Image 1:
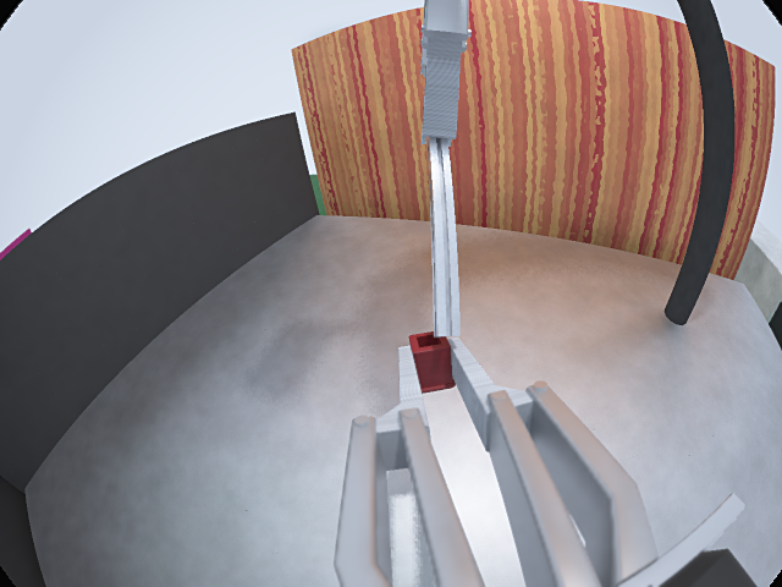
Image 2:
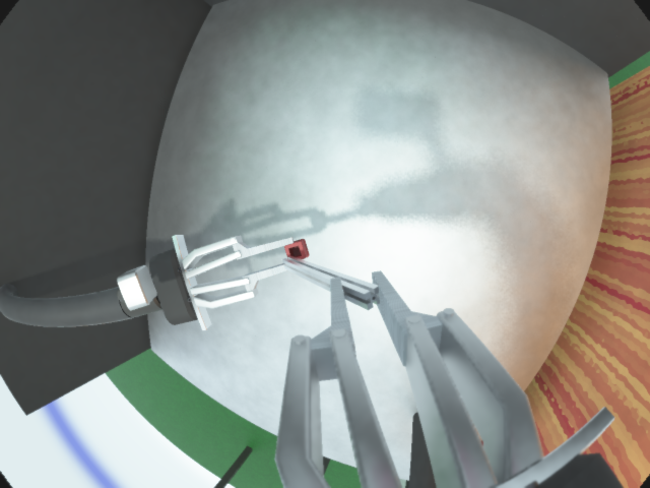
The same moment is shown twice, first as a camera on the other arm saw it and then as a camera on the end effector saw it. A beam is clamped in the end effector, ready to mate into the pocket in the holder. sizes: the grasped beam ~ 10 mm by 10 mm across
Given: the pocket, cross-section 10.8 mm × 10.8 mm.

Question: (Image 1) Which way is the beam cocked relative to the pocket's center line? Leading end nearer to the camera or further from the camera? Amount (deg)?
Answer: Nearer, 30°

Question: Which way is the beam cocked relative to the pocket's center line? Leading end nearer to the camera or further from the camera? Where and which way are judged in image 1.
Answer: Nearer

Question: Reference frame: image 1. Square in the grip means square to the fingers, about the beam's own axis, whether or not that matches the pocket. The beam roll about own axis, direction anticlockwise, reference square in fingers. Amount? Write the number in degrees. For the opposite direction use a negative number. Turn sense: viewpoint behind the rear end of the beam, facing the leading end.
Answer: 8

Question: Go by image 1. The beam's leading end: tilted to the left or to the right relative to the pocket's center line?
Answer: Left

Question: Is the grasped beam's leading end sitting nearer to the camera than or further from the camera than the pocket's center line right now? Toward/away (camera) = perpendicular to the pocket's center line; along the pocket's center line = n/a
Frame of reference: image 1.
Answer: Nearer

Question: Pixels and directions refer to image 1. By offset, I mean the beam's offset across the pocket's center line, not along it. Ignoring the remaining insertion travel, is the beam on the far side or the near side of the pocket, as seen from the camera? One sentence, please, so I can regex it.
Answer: It is on the near side.
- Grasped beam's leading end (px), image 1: (446, 336)
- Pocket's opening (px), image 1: (428, 340)
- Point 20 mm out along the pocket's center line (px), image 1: (424, 302)
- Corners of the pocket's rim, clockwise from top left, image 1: (416, 337), (437, 333), (441, 343), (419, 347)
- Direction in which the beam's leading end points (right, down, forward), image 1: [0.00, 0.99, -0.15]
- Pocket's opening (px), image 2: (294, 252)
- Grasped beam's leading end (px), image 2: (288, 262)
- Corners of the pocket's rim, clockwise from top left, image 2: (288, 248), (298, 245), (301, 255), (291, 258)
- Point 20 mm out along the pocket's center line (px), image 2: (291, 254)
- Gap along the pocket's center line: 5 mm
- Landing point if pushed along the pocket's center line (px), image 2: (289, 261)
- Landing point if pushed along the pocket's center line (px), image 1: (447, 346)
